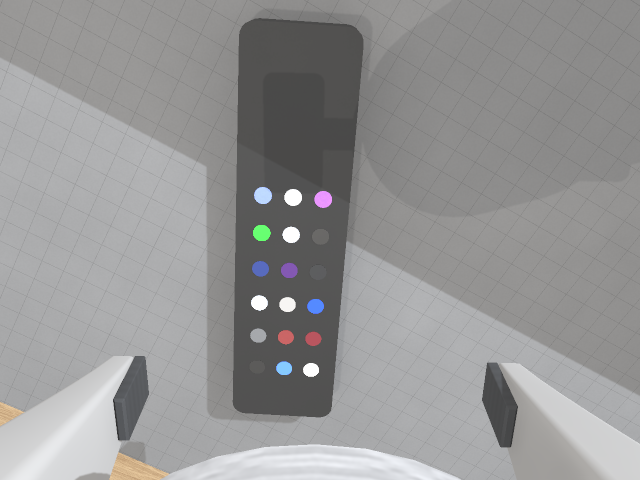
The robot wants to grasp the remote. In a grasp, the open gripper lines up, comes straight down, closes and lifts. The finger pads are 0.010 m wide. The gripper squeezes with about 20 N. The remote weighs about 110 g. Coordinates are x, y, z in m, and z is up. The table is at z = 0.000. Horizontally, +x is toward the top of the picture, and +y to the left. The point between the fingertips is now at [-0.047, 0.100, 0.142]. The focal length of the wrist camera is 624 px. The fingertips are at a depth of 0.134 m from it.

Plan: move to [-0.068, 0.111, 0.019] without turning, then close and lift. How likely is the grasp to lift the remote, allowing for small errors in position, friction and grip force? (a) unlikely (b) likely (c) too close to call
c

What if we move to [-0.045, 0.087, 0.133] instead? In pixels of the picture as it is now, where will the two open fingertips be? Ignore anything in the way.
[218, 344] and [535, 350]

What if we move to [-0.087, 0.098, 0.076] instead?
[218, 363] and [432, 366]

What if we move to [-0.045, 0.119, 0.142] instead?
[59, 367] and [397, 373]

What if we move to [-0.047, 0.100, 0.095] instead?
[190, 280] and [444, 285]

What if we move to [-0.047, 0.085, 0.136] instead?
[224, 359] and [546, 364]

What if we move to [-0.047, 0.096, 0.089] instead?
[209, 271] and [455, 276]

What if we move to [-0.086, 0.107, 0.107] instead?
[170, 420] and [419, 425]
